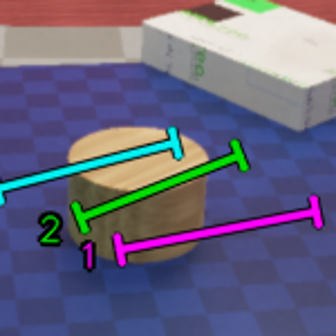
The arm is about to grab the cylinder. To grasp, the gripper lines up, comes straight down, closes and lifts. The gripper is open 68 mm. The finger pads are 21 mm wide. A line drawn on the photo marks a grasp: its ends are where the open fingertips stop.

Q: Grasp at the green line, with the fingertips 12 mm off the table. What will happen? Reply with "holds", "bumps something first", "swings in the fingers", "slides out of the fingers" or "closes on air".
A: holds
